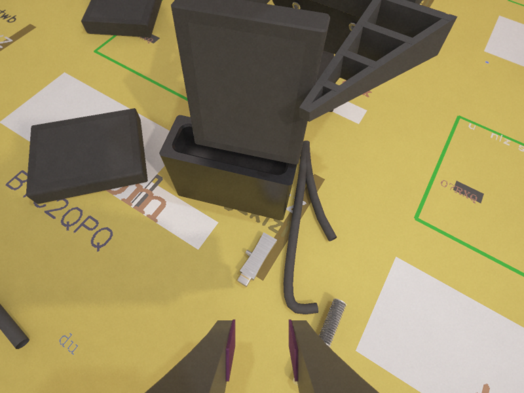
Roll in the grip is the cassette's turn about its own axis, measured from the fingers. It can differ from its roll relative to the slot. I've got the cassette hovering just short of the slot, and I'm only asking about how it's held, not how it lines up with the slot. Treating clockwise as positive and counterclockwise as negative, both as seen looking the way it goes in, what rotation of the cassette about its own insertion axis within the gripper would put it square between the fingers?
22°
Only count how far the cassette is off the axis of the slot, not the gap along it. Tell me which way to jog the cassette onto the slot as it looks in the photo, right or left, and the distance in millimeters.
Left, 8.9 millimeters
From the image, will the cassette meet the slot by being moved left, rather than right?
Yes
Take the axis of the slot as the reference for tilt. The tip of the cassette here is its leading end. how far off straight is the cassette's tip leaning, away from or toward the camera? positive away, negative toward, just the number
-8°
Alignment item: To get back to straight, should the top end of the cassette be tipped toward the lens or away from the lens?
The top end should be tipped 8° toward the lens.
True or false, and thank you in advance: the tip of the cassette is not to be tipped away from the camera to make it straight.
False
